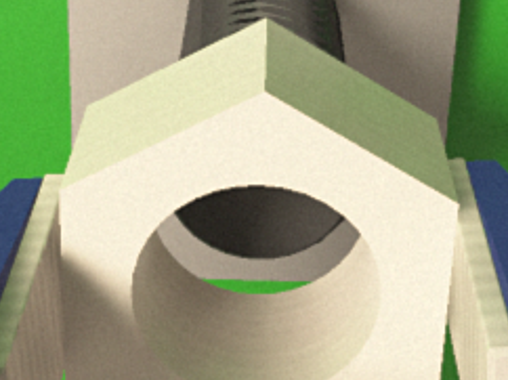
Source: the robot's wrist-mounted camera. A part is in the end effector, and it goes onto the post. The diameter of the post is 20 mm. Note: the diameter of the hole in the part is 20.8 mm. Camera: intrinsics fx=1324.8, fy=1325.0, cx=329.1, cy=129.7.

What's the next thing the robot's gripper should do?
It's lined up and straight, so guide it straight on.
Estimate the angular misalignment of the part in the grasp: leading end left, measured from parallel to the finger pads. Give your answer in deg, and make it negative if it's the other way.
0
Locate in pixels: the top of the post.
(260, 177)
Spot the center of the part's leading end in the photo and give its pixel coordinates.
(259, 200)
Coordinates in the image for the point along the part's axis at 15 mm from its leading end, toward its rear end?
(257, 283)
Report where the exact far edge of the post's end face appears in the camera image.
(258, 257)
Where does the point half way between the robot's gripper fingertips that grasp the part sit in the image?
(258, 227)
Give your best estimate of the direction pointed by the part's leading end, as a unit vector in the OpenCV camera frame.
[-0.03, -0.42, 0.91]
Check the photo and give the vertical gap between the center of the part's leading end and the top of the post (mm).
4.8 mm
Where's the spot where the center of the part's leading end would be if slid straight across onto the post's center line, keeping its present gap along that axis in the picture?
(260, 200)
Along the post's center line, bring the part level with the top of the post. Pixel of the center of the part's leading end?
(260, 177)
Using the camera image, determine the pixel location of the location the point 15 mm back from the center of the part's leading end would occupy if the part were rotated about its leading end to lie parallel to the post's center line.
(258, 283)
